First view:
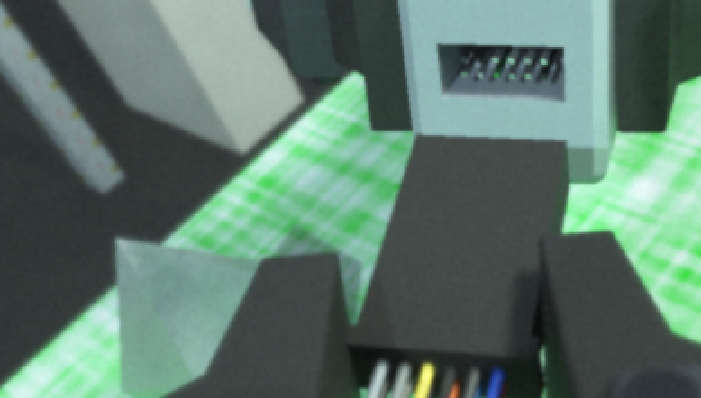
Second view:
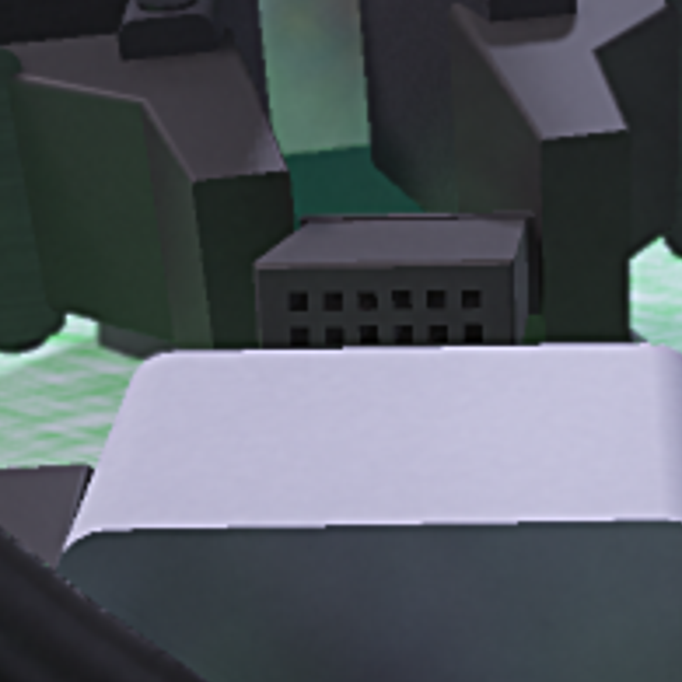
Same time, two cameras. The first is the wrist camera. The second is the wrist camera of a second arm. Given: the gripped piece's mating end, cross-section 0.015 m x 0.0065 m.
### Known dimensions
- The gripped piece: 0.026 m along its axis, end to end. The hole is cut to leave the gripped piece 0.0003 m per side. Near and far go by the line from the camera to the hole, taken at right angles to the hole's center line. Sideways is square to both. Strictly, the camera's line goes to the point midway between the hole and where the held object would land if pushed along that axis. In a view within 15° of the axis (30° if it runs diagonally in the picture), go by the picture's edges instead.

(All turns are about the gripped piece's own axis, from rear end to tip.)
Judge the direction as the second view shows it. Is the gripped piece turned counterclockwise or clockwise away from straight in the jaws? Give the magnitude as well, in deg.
clockwise, 5°
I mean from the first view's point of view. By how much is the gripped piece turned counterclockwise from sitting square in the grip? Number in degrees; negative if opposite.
5
